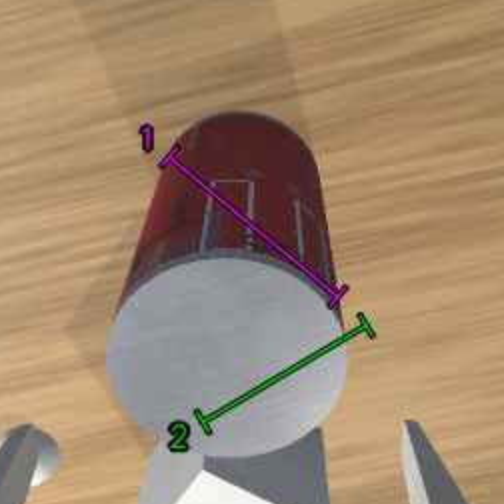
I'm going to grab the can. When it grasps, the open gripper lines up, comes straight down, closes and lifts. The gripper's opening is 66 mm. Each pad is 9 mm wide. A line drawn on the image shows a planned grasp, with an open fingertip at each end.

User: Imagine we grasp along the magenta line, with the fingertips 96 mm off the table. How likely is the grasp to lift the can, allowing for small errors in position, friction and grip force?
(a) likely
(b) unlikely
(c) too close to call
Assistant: b
